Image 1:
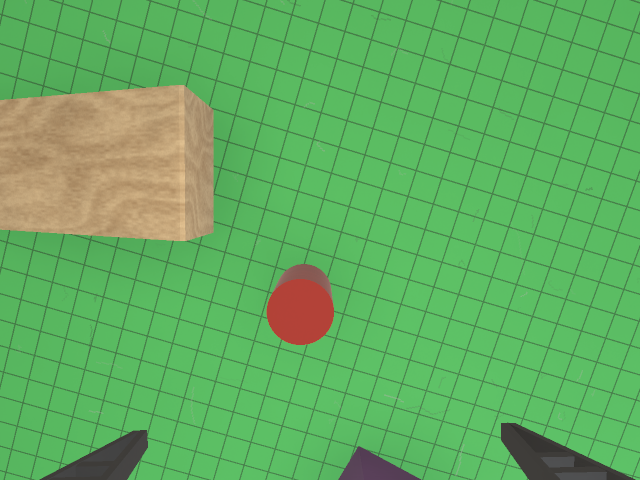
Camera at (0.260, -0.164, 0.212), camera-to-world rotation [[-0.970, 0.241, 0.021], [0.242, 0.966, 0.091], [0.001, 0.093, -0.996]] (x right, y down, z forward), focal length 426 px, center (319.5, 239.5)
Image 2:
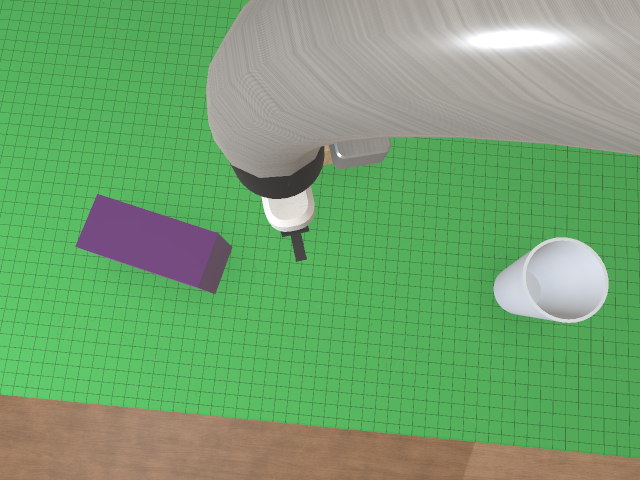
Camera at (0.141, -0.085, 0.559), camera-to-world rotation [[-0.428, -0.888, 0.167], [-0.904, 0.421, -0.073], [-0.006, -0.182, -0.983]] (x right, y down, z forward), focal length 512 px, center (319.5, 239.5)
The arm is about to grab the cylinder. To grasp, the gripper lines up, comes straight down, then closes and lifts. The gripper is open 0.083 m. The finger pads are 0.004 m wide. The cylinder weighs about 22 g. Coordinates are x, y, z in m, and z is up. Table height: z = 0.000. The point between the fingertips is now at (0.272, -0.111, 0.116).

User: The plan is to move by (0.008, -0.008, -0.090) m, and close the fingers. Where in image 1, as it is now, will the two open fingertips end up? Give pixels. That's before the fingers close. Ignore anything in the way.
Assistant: (207, 312) and (394, 308)

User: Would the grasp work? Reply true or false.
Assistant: true
